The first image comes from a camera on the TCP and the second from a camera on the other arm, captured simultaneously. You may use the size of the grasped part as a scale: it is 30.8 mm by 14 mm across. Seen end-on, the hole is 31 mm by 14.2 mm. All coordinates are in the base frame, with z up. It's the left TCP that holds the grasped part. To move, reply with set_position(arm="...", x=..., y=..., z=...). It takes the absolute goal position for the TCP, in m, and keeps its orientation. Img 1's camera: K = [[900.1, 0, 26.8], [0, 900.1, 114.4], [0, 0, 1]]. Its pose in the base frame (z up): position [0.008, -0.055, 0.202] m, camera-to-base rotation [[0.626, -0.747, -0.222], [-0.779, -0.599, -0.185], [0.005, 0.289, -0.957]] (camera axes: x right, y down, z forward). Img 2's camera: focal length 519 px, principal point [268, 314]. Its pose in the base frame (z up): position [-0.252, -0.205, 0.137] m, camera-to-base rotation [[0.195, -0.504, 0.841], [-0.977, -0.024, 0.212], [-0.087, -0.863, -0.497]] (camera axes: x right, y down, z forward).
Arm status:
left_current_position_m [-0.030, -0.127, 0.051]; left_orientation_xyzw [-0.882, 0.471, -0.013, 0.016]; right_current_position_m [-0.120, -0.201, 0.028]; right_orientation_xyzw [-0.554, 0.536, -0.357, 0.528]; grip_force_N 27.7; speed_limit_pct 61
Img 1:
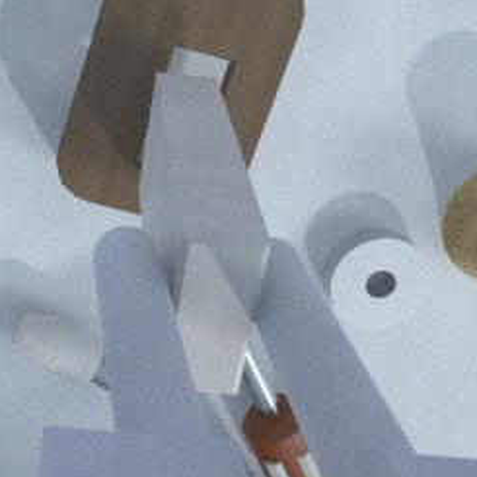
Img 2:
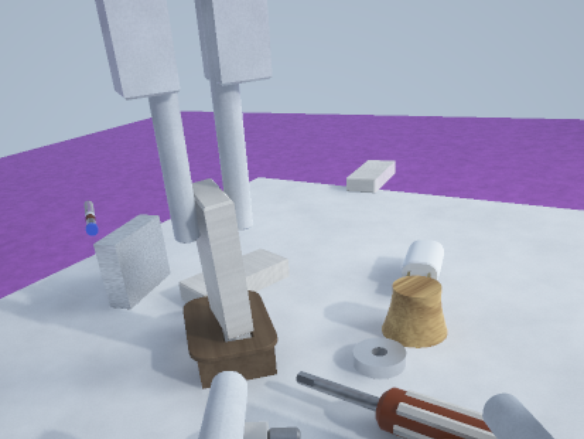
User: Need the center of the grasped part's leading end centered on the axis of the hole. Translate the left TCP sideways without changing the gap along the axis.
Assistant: set_position(arm="left", x=-0.026, y=-0.127, z=0.051)
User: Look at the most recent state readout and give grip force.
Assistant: 27.7 N
